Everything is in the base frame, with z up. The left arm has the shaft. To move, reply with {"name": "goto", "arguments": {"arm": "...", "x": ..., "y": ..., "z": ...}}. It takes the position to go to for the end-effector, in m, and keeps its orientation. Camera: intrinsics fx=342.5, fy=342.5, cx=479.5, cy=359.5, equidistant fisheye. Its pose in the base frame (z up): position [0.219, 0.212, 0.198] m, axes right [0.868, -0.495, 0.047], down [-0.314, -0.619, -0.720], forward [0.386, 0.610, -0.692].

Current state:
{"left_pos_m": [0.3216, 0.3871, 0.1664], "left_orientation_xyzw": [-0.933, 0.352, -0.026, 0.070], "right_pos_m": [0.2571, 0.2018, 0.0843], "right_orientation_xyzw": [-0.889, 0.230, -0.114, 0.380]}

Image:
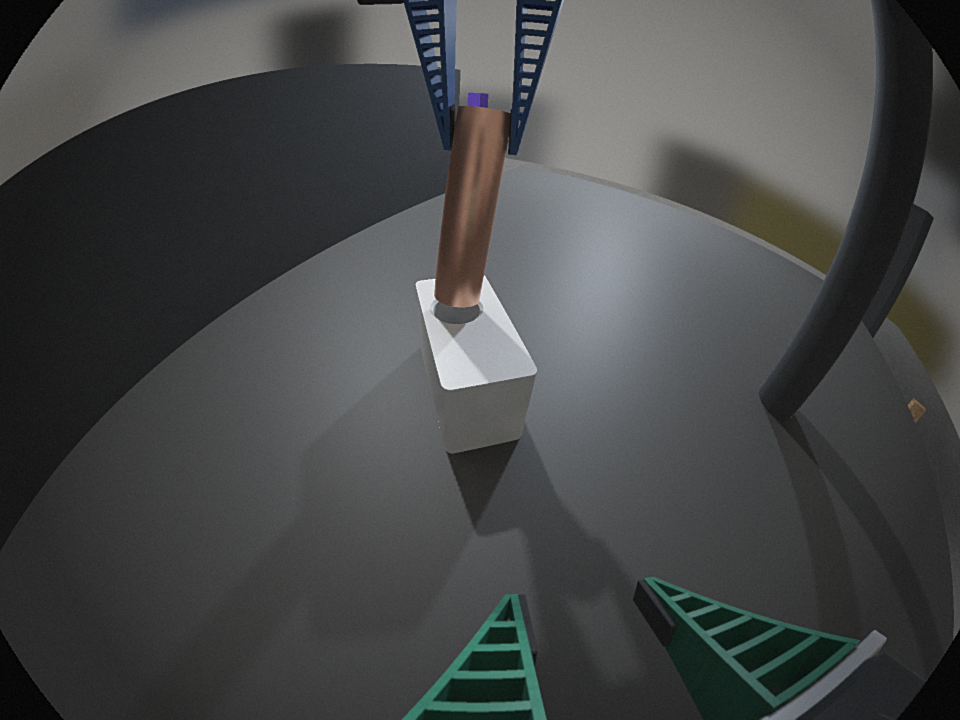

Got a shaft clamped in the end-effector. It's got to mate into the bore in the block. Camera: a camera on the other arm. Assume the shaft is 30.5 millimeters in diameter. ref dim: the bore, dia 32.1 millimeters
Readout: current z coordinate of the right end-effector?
0.0843 m
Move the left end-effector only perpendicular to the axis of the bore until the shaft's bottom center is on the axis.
{"name": "goto", "arguments": {"arm": "left", "x": 0.3214, "y": 0.3869, "z": 0.1664}}
